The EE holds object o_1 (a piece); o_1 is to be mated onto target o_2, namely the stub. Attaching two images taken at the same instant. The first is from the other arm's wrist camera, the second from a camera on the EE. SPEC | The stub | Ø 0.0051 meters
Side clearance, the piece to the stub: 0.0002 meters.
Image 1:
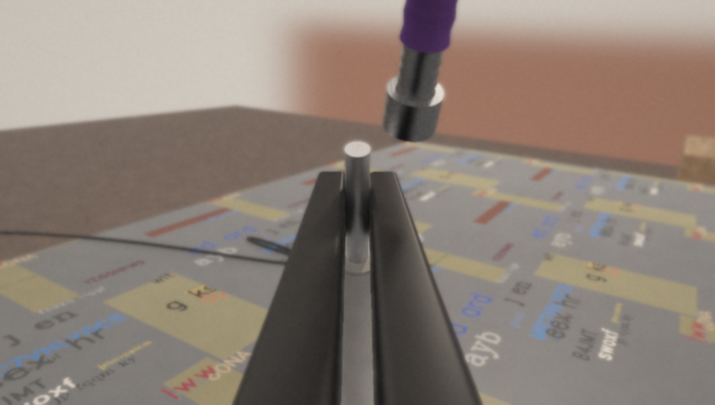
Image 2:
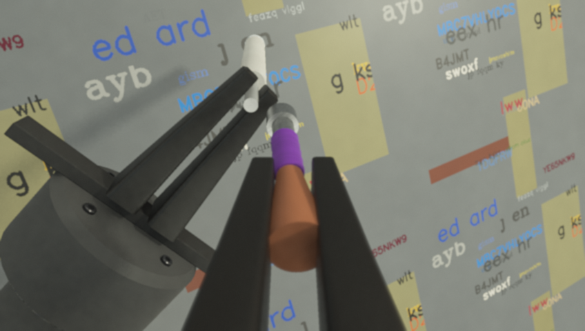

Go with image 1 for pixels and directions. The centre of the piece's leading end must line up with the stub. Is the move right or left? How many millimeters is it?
left, 9.9 mm
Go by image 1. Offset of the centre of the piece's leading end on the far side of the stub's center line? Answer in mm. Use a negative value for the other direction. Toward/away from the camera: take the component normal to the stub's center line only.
5.5
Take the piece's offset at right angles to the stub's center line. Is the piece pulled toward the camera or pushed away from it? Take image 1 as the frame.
pushed
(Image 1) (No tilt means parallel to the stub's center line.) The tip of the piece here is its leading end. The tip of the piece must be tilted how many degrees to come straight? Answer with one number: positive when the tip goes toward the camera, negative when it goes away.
+3°
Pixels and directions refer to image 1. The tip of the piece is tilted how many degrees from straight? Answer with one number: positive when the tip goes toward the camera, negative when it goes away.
-3°
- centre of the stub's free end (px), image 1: (357, 148)
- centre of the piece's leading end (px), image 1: (408, 126)
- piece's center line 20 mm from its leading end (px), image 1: (426, 32)
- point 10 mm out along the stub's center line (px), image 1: (357, 104)
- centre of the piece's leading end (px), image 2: (281, 116)
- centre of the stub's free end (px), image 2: (250, 105)
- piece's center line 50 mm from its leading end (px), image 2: (292, 197)
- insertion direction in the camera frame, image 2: [-0.07, -0.42, 0.90]
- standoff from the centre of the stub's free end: 2.0 mm
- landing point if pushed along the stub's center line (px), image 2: (281, 114)
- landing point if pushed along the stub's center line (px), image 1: (408, 134)
